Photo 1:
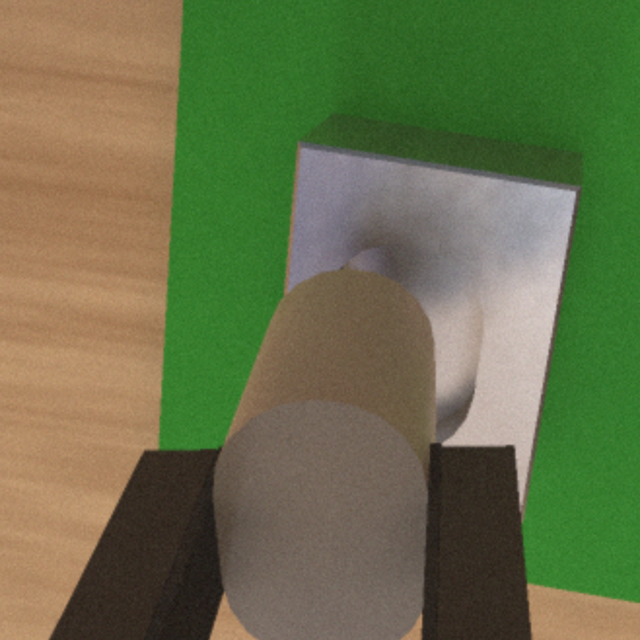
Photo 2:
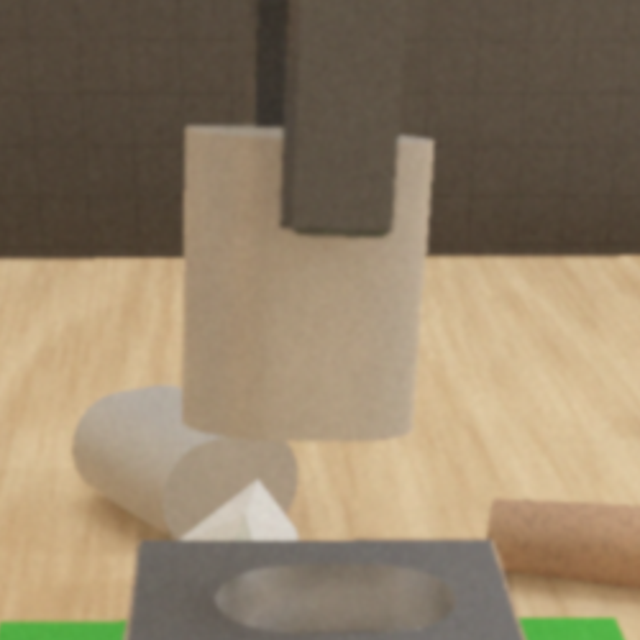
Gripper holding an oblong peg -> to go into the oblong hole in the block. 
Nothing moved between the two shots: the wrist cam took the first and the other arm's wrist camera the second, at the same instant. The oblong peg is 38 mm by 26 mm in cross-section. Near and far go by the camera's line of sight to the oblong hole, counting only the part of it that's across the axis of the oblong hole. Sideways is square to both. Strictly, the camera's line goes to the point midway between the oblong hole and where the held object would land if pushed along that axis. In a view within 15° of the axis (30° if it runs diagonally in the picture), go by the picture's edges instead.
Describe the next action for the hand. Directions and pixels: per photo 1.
Tilt the oblong peg's back end 7 degrees left, pivoting on its leading end. Roll it 8 degrees clockwise, as seen from its back end. Shift the oblong peg 5.0 mm right and 5.7 mm away from the camera. Then guide it straight in.
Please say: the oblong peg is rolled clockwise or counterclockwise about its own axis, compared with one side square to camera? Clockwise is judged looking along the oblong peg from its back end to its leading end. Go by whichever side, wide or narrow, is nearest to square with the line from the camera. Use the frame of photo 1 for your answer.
Counterclockwise
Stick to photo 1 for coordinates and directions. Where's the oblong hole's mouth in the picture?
(398, 352)
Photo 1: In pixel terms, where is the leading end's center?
(353, 381)
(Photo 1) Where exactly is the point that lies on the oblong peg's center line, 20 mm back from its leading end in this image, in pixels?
(341, 443)
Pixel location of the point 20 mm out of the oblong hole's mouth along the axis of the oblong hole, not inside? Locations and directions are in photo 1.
(380, 395)
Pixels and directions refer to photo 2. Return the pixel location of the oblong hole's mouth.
(336, 597)
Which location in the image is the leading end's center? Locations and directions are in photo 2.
(297, 423)
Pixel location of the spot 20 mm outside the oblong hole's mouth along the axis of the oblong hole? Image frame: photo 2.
(337, 487)
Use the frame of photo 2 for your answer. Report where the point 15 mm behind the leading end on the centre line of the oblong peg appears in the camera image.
(301, 329)
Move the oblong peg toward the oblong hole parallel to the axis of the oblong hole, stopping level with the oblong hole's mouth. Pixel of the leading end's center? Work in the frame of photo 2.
(297, 605)
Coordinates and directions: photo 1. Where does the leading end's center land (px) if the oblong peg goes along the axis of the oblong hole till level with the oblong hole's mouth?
(386, 315)
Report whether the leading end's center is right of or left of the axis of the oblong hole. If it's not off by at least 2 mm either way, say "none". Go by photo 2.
Left
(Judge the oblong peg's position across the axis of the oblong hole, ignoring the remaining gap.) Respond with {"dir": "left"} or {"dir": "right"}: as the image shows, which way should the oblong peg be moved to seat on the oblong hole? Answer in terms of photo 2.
{"dir": "right"}
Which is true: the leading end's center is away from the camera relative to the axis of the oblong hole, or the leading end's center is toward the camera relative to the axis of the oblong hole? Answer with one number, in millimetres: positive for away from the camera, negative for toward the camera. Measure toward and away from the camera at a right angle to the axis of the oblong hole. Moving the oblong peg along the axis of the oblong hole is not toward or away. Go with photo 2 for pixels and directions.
-3.4
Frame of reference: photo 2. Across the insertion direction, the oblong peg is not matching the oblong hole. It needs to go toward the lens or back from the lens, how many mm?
Back from the lens, 3.4 mm.
